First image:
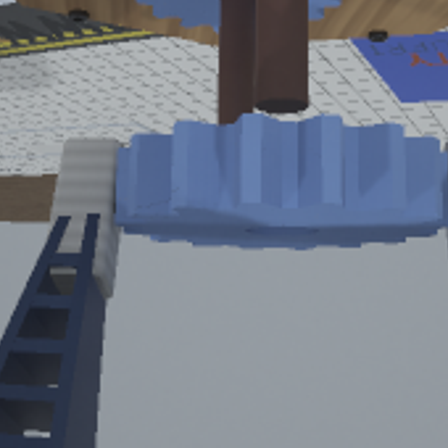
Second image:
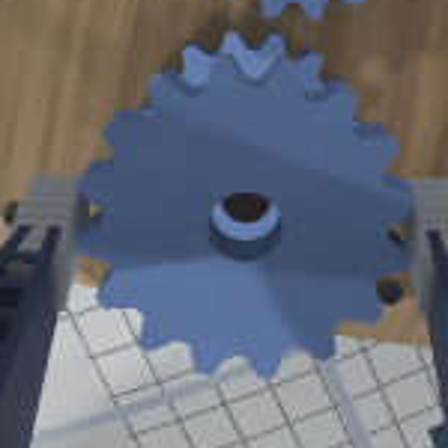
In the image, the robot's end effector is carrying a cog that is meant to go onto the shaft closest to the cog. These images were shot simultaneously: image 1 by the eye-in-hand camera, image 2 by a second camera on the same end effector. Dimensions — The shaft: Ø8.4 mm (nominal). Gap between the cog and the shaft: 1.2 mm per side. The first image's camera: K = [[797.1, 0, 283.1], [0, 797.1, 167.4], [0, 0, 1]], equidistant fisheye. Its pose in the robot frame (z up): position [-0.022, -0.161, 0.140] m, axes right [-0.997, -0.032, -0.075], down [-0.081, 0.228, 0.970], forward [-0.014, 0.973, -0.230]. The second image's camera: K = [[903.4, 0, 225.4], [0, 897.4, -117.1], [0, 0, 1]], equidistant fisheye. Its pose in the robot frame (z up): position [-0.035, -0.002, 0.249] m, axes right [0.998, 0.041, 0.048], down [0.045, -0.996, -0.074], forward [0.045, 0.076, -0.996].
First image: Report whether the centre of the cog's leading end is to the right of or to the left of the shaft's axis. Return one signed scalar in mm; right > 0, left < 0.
0
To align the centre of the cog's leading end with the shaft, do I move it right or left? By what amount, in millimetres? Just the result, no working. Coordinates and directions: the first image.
0 mm
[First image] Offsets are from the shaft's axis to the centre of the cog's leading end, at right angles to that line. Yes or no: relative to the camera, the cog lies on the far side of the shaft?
Yes
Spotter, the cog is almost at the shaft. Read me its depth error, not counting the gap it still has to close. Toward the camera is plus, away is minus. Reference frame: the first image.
-1 mm
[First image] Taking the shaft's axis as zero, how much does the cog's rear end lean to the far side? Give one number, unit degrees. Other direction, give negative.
+0.1
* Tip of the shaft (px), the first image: (281, 106)
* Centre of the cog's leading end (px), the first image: (282, 158)
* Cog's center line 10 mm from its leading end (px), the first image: (282, 223)
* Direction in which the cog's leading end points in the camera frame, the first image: [0.00, -0.98, 0.21]
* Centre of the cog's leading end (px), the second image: (245, 207)
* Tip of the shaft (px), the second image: (246, 199)
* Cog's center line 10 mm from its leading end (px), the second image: (245, 225)
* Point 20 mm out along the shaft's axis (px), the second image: (245, 234)
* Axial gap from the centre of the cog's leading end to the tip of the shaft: 8 mm
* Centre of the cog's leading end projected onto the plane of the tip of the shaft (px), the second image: (245, 194)
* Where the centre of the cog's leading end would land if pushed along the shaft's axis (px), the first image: (282, 107)
